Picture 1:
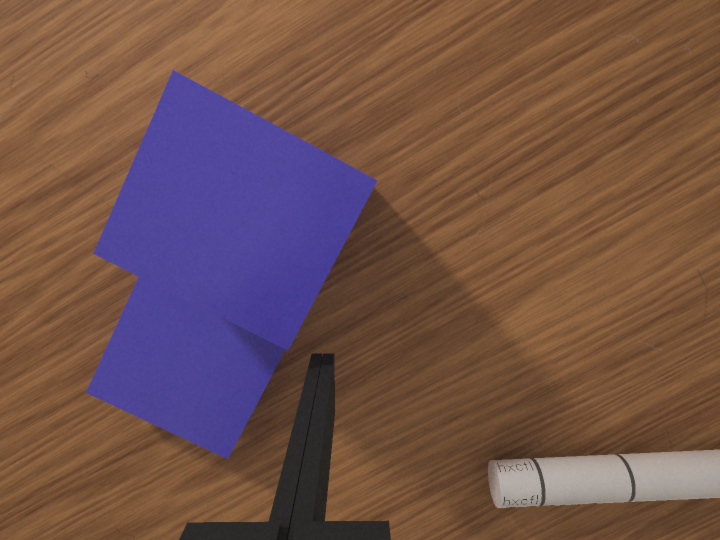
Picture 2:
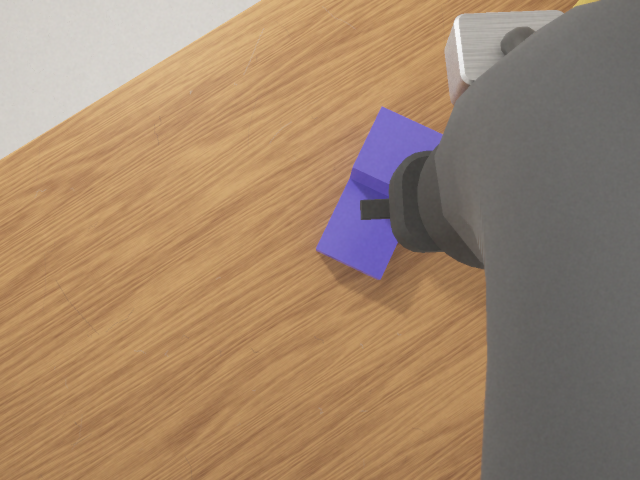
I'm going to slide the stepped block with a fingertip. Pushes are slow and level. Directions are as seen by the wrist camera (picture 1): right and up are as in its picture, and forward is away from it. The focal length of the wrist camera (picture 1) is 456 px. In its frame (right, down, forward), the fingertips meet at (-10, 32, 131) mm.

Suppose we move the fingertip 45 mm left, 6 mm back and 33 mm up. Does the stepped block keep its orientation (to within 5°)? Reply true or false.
true

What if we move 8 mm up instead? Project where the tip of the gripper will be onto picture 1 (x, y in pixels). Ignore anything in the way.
(323, 352)
